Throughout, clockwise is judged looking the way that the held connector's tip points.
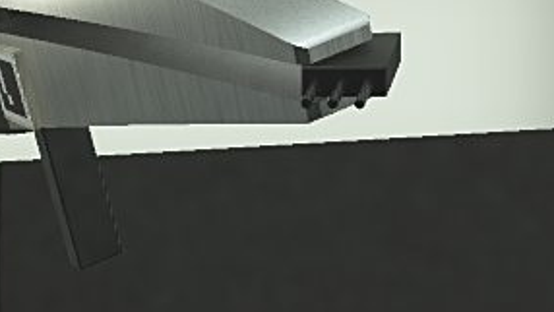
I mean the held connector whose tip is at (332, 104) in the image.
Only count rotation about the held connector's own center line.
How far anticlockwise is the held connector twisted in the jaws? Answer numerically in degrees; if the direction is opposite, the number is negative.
+10
